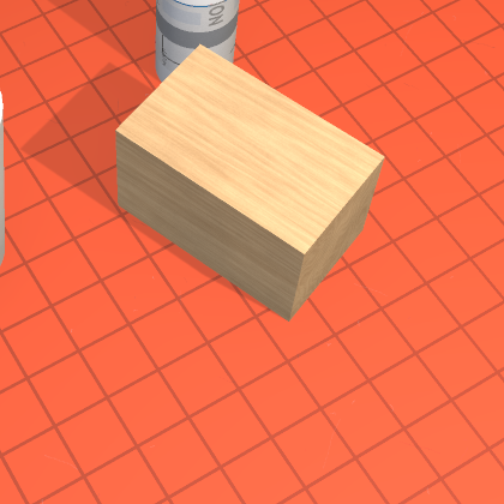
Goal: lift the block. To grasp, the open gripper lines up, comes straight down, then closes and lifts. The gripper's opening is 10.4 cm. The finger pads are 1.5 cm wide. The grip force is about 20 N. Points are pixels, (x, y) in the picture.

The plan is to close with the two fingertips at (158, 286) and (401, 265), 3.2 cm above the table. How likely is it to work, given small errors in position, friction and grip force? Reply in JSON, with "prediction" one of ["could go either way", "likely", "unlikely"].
{"prediction": "unlikely"}
